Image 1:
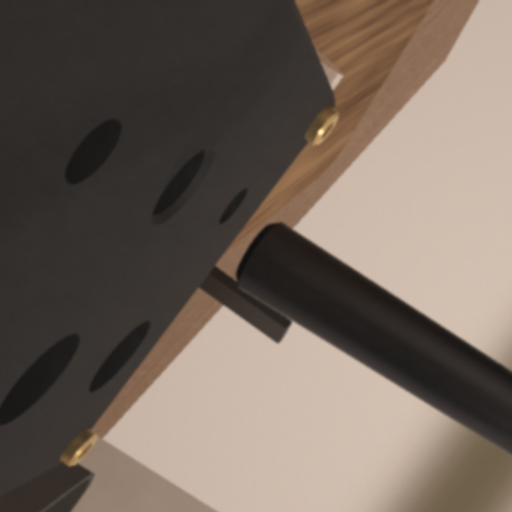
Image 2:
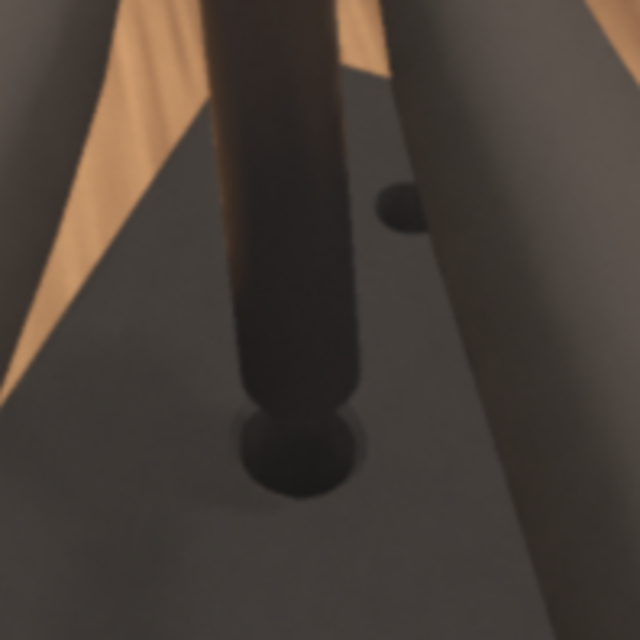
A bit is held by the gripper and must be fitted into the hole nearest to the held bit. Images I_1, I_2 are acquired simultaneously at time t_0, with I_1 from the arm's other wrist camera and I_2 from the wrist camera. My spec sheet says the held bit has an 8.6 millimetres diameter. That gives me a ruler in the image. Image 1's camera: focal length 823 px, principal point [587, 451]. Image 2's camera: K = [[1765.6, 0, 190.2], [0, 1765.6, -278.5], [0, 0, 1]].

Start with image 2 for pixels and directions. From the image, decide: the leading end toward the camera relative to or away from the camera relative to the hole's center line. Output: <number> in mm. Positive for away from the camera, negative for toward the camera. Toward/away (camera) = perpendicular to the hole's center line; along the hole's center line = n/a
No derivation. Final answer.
-2.4

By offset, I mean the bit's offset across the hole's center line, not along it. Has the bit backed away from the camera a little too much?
No

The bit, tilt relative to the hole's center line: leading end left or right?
right

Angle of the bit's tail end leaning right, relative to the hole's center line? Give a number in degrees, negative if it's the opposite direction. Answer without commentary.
-5

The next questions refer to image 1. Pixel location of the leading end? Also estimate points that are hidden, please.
[253, 250]

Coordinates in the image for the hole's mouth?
[183, 186]

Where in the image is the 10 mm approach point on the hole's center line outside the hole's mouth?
[264, 247]

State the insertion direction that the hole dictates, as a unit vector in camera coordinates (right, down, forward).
[-0.76, -0.58, -0.29]

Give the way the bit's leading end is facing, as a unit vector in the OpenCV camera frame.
[-0.82, -0.52, -0.25]

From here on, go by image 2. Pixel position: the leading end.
[301, 377]

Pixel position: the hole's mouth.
[297, 440]

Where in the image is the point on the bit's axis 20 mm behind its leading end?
[282, 168]

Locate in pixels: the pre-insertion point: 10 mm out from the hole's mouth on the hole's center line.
[302, 347]

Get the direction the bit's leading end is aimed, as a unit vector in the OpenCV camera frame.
[0.09, 0.87, 0.48]

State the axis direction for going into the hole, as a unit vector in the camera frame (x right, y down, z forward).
[0.00, 0.87, 0.49]

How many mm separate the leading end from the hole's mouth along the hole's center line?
9.7 mm

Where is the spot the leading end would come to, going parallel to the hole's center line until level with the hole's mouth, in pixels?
[297, 468]

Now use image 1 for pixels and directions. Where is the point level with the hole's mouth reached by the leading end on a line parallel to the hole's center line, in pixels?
[173, 190]

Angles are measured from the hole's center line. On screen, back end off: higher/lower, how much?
Higher, 5°

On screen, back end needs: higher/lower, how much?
Lower, 5°
